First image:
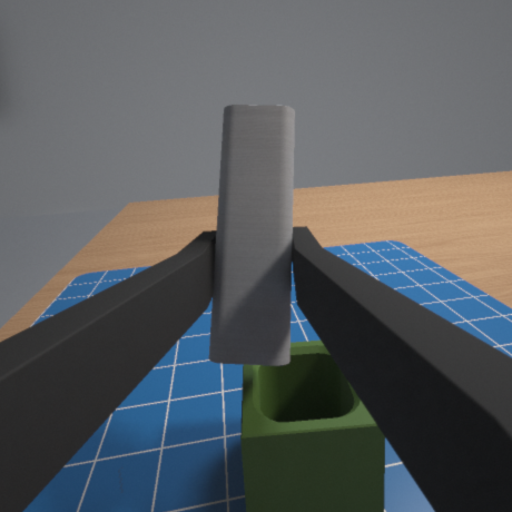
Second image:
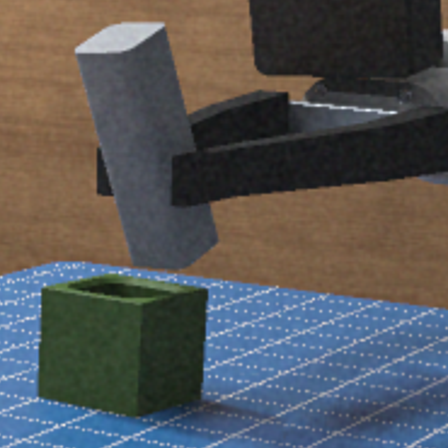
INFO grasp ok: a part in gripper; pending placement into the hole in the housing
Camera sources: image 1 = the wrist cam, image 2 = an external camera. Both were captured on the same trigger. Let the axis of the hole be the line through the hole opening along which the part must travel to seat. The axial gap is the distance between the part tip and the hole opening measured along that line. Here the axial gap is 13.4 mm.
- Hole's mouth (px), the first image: [302, 378]
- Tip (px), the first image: [251, 353]
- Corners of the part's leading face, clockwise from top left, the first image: [219, 342], [288, 345], [290, 366], [205, 363]
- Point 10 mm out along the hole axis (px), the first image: [301, 350]
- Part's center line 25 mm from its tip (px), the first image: [254, 269]
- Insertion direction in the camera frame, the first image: [0.05, 0.98, 0.19]
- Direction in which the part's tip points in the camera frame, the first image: [-0.03, 0.98, -0.19]
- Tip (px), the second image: [175, 252]
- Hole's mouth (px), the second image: [125, 287]
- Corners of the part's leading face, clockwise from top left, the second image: [126, 266], [167, 234], [224, 238], [183, 271]
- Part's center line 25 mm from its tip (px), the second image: [157, 183]
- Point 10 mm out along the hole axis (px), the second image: [126, 257]
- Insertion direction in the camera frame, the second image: [-0.02, 0.98, 0.21]
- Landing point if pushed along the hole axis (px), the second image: [173, 292]
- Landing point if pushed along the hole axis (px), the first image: [253, 391]

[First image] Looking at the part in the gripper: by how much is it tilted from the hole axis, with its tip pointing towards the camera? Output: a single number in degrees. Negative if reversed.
22

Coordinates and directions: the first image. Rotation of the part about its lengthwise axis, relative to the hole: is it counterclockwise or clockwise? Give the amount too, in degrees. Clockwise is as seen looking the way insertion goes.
4 deg clockwise

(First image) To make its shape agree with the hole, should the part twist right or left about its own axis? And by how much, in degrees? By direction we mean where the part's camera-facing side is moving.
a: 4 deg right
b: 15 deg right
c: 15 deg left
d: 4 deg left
a

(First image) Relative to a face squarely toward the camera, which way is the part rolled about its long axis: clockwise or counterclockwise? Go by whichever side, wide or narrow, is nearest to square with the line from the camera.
Clockwise

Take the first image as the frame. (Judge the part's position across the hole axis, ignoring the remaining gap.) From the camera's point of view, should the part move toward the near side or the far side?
Toward the far side.

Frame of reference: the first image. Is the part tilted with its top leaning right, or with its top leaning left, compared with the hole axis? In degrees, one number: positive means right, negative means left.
5

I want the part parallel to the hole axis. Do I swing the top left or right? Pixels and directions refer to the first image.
Left
